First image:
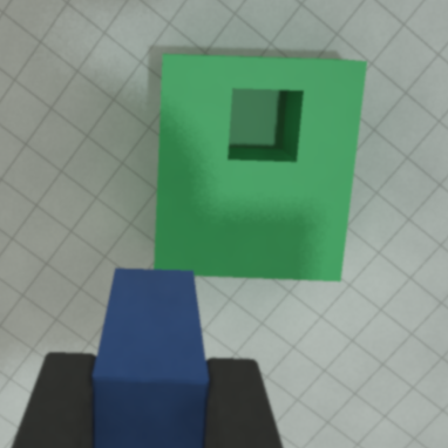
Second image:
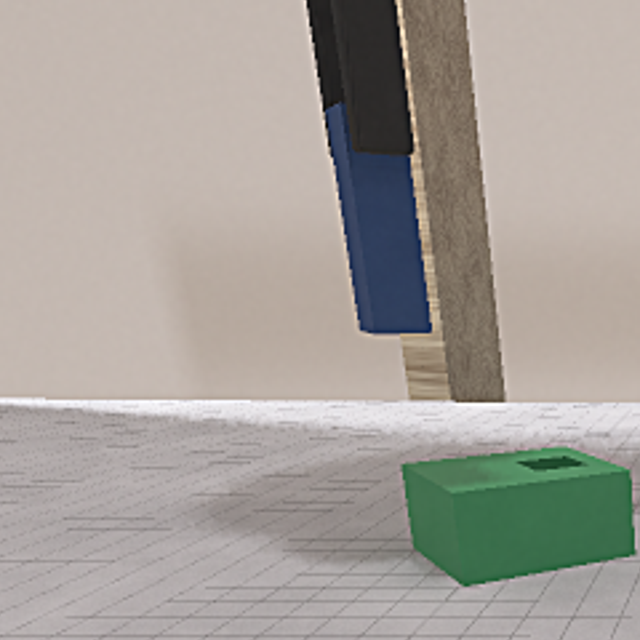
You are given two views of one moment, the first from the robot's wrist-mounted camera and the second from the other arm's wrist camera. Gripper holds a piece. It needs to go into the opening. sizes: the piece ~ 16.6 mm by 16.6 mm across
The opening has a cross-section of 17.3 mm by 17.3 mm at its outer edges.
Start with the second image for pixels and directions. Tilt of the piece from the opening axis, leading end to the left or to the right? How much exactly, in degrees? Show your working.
Leading end at (395, 332)
30 mm back along its center line: (380, 223)
If it were straight, that would be at (380, 223)
The difference has a component of 0.0 px to the right
At about 3.72 px/mm, that's 0.0 / 3.72 = 0.0 mm
Its rear end leans asin(0.0 / 30) = 0° that way
=> 0°
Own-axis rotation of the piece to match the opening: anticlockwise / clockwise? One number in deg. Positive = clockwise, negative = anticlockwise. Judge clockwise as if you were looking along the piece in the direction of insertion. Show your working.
Across its leading end, its midline runs from (368, 333) to (422, 331)
Matched to the opening, that would run from (368, 333) to (422, 331)
So it's rolled about 0°
=> 0
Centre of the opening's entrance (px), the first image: (265, 125)
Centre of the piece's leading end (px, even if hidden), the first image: (152, 305)
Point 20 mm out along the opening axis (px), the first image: (275, 134)
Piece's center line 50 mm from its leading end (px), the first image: (149, 404)
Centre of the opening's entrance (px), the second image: (551, 463)
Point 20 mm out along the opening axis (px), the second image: (546, 399)
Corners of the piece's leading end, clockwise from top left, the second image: (361, 331), (414, 329), (430, 332), (375, 334)
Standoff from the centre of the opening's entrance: 39.4 mm
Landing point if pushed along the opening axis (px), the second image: (414, 462)
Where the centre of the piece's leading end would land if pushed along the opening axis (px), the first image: (154, 259)
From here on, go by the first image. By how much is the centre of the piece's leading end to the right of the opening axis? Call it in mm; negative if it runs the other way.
-26.8
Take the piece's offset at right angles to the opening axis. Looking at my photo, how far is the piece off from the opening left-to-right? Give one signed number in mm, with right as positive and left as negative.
-26.8 mm
